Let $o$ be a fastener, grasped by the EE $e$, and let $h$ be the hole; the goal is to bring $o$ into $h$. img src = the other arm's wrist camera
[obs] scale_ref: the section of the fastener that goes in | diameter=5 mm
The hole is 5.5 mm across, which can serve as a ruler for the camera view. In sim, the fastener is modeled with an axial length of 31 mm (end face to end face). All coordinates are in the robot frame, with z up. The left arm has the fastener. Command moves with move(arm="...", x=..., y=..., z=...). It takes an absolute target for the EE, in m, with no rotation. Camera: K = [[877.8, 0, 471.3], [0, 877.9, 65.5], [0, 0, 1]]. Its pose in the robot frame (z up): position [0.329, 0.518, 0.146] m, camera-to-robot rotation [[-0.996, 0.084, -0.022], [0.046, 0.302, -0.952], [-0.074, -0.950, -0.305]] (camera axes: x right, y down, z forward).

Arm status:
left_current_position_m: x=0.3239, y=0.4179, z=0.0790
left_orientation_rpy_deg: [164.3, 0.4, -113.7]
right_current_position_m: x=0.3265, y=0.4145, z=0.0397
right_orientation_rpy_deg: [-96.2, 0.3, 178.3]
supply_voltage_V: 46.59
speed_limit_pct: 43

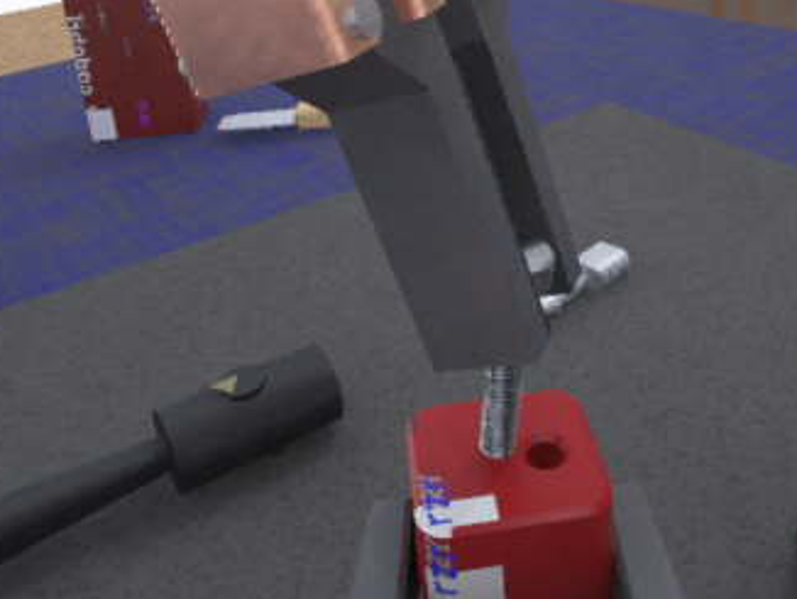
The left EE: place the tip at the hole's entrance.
move(arm="left", x=0.3174, y=0.4187, z=0.0784)
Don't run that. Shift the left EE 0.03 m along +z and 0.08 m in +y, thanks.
move(arm="left", x=0.3239, y=0.4979, z=0.1090)
